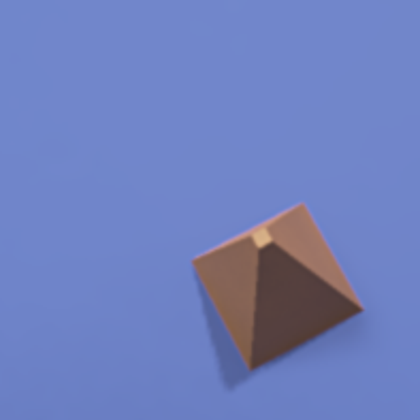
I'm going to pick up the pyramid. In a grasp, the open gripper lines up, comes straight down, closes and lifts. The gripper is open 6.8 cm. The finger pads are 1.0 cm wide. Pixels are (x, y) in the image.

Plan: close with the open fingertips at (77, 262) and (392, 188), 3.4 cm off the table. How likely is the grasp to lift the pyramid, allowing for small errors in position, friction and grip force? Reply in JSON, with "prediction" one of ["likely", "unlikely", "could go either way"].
{"prediction": "could go either way"}
